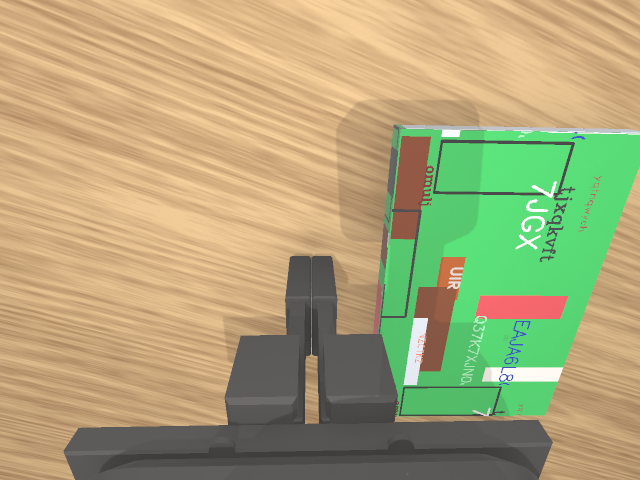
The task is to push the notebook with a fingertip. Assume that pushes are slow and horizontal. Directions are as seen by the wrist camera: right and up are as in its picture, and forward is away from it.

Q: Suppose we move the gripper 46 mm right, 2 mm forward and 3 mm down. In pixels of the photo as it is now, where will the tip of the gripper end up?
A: (427, 288)

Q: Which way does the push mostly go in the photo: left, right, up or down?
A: right

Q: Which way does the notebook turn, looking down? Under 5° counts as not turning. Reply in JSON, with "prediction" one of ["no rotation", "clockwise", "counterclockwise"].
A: {"prediction": "no rotation"}
